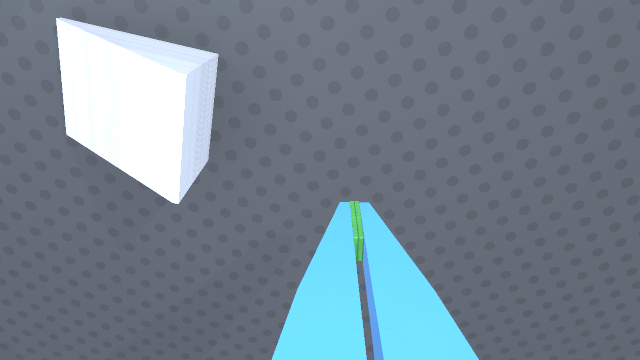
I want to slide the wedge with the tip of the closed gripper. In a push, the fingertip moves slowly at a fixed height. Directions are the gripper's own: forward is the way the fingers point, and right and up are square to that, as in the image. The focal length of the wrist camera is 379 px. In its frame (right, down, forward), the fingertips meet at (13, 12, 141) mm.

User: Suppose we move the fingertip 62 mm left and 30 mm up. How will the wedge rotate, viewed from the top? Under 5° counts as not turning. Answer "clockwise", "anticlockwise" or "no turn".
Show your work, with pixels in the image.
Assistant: The push goes from (353, 211) to (172, 134).
In the image, it goes mostly left.
The center of mass is at (148, 108). Projected to the push's height, it's at (133, 119).
The push's line passes through the center of mass.
Pushing left, through the center of mass, slides it with almost no turn.
Answer: no turn
